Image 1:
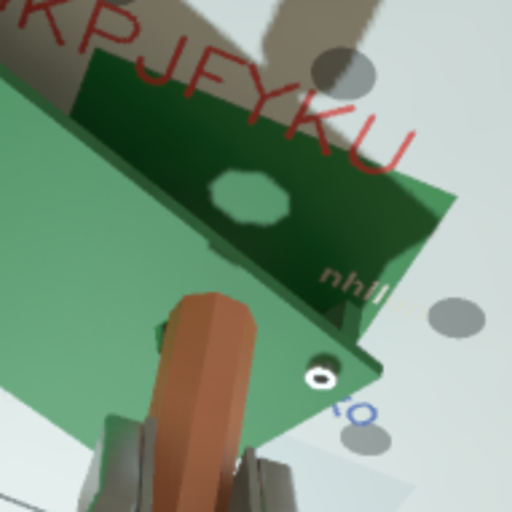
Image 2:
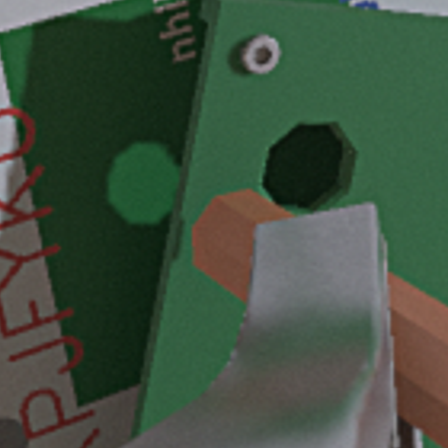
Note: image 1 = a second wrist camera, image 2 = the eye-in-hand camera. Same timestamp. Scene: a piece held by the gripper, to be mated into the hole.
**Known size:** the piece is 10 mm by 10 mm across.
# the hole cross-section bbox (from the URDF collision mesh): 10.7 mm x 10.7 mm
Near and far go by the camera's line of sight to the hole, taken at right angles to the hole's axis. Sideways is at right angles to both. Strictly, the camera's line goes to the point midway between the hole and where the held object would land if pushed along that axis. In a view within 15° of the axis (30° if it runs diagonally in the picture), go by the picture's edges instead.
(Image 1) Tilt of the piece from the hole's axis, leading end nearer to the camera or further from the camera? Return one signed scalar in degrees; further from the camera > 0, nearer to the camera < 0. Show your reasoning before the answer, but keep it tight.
If it were straight, the piece would be seen about 47° from end-on
It's seen about 52° from end-on
Its back end leans 52 - 47 = 5° further from the camera, so its leading end points nearer to the camera
=> -5
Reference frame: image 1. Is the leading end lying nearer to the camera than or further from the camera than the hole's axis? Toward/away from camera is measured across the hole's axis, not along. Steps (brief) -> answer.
Image 1: leading end at (213, 317), hole at (200, 344)
Image 2: leading end at (233, 235), hole at (308, 170)
Let g be the gap along the axis, d the offset away from image 1's camera, and s the offset to the right in image 1
s ≈ 0.8 mm
In image 1 it looks -3.6 mm out along the axis: 0.74 g + 0.67 d = -3.6
In image 2 it looks 10.6 mm across the axis (down is positive): -0.89 d - 0.46 s = 10.6
Solving: g = 6.3 mm, d = -12.3 mm
=> nearer
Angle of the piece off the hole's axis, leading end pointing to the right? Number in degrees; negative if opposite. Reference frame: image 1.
-4
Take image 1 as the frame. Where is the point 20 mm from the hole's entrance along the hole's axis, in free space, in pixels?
(167, 463)
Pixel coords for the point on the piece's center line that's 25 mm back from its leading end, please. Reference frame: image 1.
(181, 493)
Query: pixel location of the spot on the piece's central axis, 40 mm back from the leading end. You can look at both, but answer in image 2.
(434, 368)
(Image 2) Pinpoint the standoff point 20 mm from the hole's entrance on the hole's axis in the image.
(390, 237)
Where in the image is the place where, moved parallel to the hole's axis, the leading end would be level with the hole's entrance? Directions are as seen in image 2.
(211, 214)
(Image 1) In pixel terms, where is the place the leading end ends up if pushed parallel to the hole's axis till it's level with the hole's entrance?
(223, 282)
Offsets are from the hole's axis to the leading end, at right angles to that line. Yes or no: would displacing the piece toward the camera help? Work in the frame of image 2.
No
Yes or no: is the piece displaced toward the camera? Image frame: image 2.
Yes
